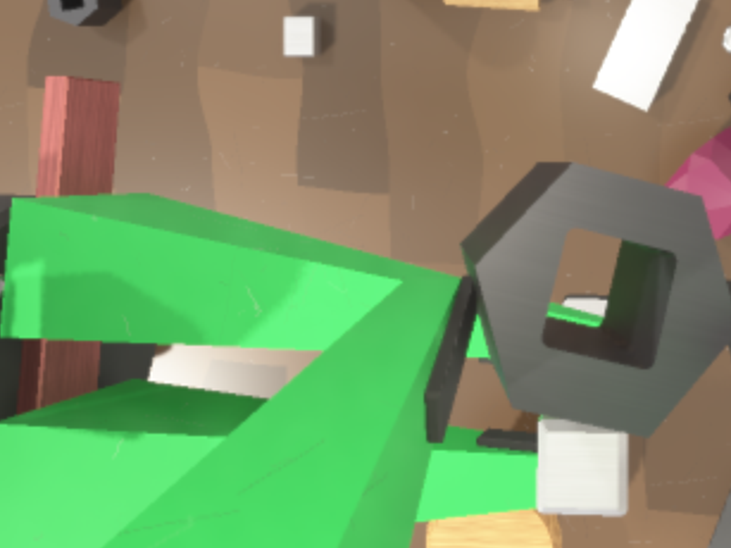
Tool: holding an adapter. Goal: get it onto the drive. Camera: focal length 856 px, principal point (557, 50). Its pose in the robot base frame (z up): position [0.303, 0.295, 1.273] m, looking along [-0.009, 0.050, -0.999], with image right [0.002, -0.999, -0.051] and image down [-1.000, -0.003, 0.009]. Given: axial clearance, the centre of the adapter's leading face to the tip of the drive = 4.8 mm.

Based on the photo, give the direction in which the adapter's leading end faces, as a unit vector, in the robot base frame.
[-0.13, 0.23, -0.96]
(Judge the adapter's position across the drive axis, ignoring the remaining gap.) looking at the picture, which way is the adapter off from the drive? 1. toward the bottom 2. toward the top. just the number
2
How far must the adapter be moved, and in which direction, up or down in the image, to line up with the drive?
28 mm down
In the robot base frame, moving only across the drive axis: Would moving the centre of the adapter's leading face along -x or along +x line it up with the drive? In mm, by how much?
28 mm -x
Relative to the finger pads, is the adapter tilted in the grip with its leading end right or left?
left
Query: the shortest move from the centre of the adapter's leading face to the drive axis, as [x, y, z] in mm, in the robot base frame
[-27.7, -2.1, 3.9]
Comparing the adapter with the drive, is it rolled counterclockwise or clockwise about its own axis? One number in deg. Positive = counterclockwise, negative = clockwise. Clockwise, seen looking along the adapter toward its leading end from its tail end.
-14
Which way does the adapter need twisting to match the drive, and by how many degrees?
Counterclockwise, 14°
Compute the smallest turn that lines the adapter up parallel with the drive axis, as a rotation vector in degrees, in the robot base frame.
[-13, 0, 2]
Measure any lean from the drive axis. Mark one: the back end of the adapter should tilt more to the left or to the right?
left
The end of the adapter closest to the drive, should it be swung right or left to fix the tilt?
It should be swung right.
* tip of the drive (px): (582, 470)
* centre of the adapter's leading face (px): (567, 269)
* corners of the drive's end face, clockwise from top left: (544, 429), (619, 431), (619, 511), (543, 509)
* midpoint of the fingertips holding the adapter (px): (598, 296)
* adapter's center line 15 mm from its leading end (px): (590, 285)
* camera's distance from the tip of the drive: 13.4 cm
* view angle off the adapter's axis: 13 degrees
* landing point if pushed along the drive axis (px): (568, 265)
